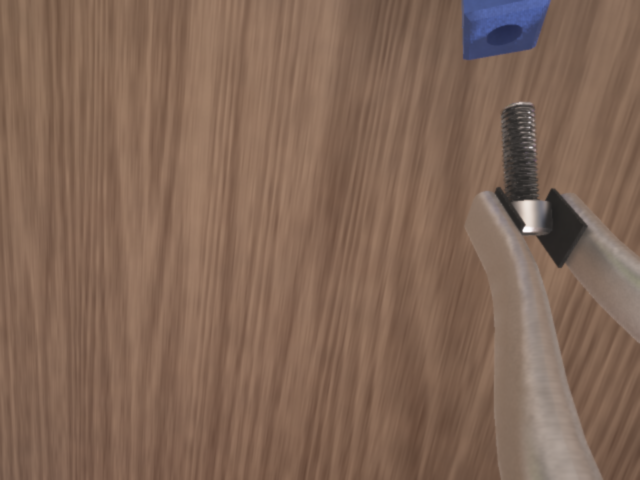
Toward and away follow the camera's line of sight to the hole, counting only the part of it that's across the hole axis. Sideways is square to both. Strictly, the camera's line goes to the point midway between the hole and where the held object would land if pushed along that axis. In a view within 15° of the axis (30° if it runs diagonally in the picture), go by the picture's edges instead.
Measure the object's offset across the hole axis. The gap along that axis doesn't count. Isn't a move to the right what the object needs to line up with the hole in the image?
No
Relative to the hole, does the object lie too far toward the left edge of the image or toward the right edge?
It lies too far toward the right edge.
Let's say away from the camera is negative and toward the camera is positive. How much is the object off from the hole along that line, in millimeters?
+2.0 mm
